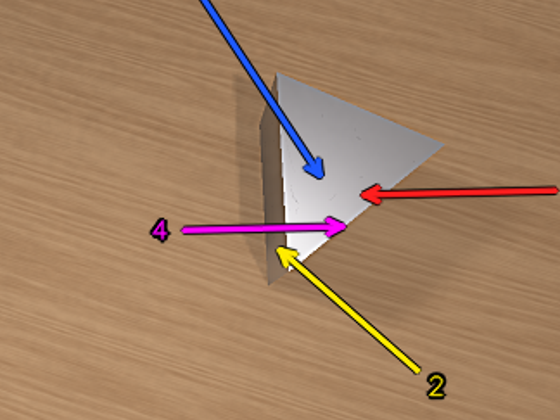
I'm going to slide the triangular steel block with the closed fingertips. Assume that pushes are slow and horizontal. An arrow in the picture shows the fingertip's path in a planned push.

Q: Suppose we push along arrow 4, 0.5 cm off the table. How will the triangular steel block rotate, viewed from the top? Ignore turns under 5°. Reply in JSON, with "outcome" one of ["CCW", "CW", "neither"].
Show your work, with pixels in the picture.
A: The push goes from [184, 230] to [342, 226].
In the picture, it goes mostly right.
The center of mass is at [320, 180]. Projected to the push's height, it's at [309, 193].
The push's line passes below the center of mass.
Pushing right, below the center of mass, turns it counterclockwise.
Answer: {"outcome": "CCW"}
